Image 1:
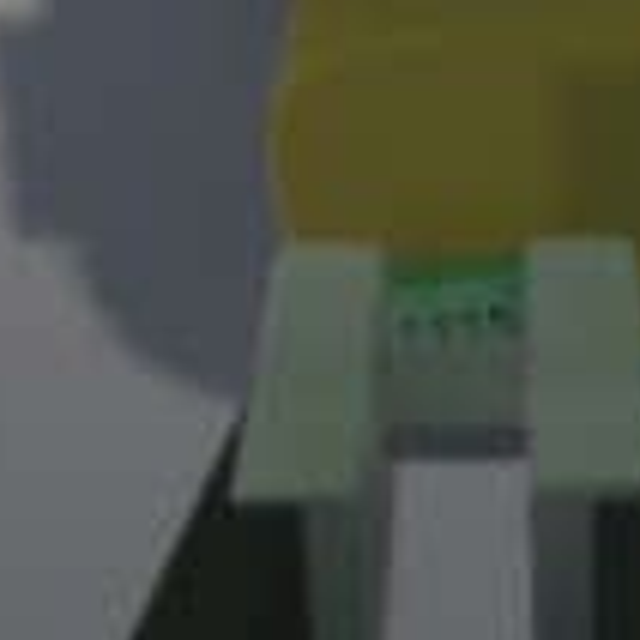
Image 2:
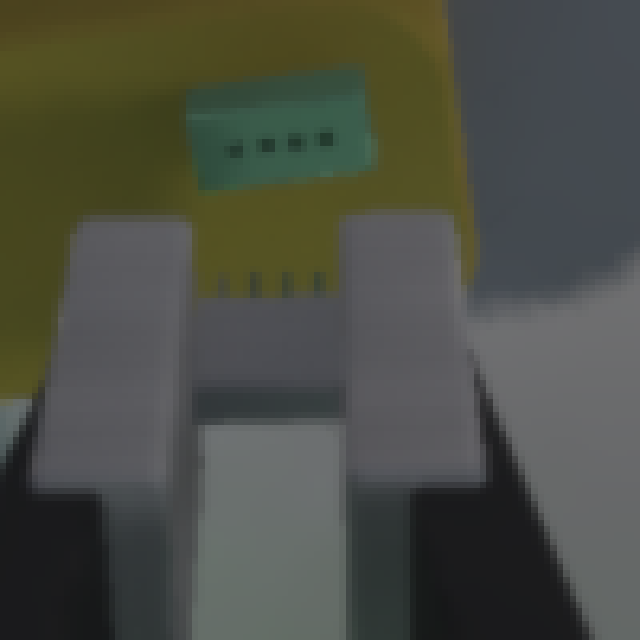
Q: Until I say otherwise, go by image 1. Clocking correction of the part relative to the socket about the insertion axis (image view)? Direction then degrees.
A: CCW 7 deg

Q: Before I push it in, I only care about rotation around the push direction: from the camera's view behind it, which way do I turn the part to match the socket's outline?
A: Counterclockwise

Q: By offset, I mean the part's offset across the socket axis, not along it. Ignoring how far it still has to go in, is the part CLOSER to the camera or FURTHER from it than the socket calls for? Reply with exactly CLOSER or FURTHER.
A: CLOSER

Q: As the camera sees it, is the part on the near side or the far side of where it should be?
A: the near side
